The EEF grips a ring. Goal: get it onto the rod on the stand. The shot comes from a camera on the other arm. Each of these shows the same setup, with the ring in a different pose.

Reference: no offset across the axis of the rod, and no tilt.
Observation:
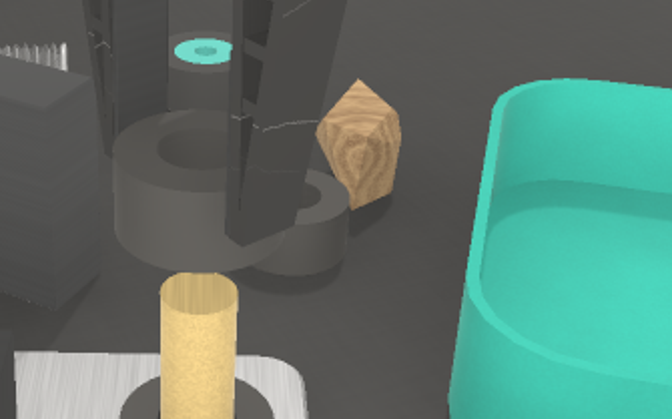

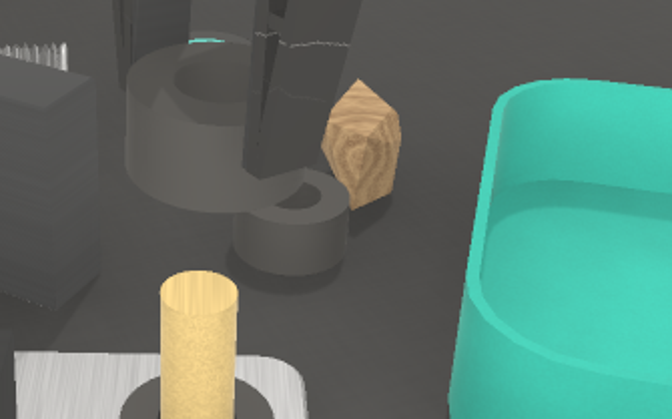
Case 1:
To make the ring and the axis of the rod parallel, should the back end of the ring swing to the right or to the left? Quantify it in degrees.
2° left

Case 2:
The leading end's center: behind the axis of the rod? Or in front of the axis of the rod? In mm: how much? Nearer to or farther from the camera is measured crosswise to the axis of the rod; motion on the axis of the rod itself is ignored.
4.7 mm in front

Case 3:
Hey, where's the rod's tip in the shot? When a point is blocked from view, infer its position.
(198, 292)

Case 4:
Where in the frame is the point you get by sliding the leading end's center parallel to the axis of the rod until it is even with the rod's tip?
(212, 308)

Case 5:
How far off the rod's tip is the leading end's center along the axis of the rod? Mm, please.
27.0 mm

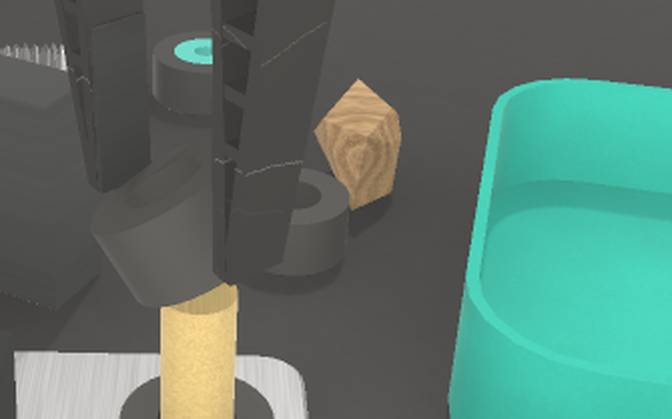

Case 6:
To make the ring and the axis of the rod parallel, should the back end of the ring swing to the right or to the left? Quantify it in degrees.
31° right

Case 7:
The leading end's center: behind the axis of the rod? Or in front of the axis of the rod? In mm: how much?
2.2 mm in front

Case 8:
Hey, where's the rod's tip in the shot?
(198, 292)

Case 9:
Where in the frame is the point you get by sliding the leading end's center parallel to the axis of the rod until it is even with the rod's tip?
(208, 299)

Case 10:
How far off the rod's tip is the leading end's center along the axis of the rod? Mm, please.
9.0 mm

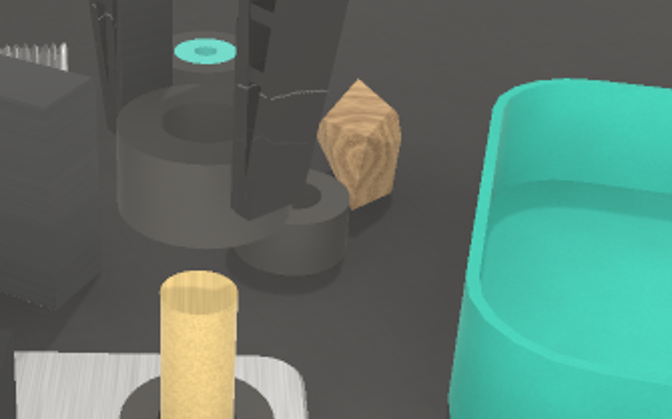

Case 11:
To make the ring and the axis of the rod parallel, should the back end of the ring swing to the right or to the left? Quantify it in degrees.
0°

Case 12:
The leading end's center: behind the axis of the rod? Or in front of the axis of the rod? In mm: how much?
1.6 mm in front

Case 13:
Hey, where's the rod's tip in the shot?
(198, 292)

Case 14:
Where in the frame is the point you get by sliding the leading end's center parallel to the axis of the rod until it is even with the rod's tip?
(203, 297)

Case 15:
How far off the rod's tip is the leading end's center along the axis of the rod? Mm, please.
18.4 mm

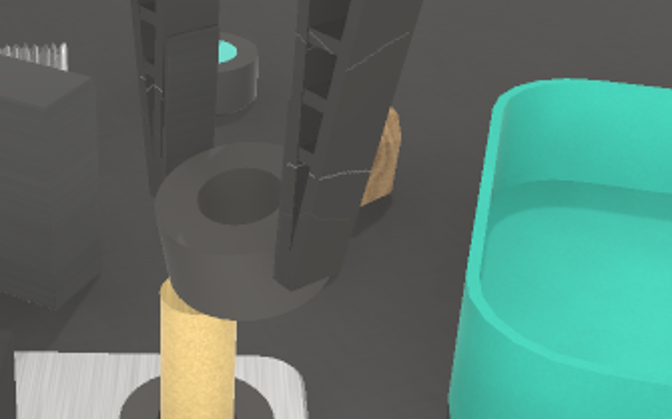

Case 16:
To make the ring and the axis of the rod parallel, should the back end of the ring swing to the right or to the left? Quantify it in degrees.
8° right

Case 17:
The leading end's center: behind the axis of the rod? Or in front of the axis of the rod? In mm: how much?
1.8 mm behind

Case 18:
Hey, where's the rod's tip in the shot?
(198, 292)

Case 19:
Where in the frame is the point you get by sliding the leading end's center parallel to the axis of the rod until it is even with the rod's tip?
(249, 287)

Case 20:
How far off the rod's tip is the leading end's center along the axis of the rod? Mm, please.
5.2 mm

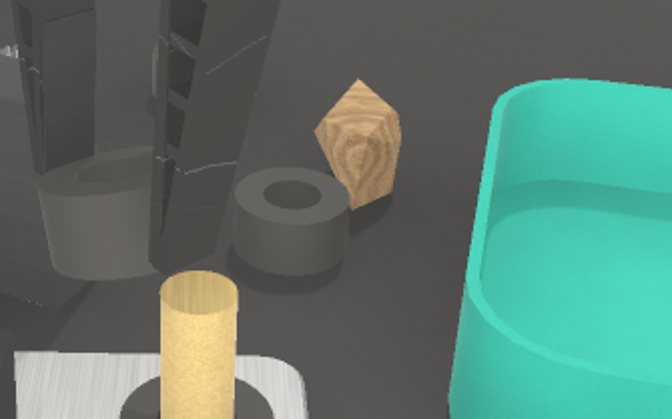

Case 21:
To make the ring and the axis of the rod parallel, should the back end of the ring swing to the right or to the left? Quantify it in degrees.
9° right

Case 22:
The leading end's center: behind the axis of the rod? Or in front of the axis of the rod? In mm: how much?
6.4 mm behind

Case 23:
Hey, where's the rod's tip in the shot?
(198, 292)

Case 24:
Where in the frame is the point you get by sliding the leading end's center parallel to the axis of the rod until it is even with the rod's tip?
(133, 271)

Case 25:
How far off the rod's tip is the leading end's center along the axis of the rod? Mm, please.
4.2 mm
